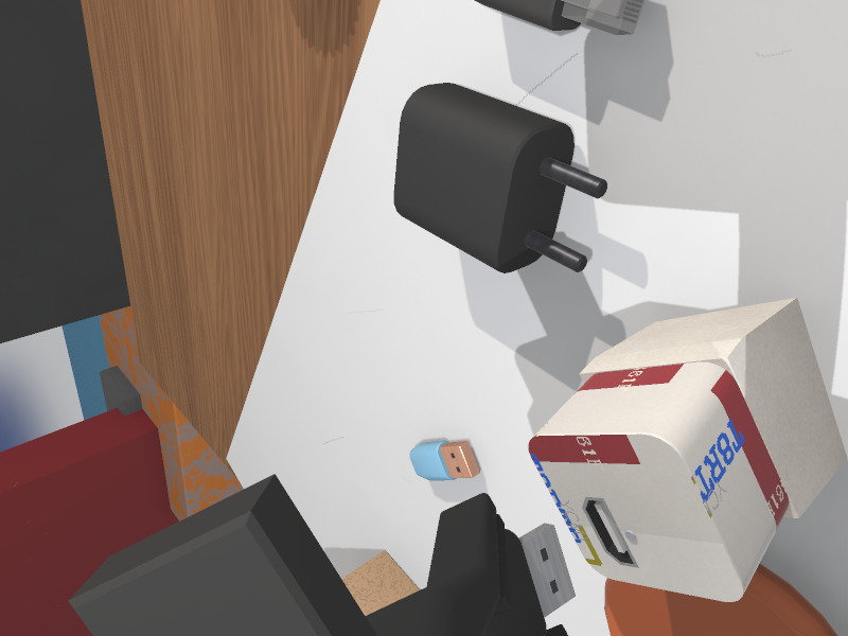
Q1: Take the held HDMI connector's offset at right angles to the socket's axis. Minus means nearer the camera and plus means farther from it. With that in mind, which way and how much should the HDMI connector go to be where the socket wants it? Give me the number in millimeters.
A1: -5.2 mm
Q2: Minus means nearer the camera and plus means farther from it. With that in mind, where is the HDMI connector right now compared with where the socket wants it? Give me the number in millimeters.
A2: +5.2 mm
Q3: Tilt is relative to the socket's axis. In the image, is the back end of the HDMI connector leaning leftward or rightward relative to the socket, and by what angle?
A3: Leftward, 15°
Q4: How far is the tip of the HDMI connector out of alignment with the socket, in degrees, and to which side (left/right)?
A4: 15 degrees, right
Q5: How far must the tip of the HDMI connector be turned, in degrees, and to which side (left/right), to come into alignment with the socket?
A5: 15 degrees, left
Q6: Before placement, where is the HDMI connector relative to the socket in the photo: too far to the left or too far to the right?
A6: It's too far to the left.
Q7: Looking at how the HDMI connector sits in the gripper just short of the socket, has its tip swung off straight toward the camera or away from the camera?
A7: Its tip has swung 4° away from the camera.
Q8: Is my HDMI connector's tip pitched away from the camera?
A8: Yes.
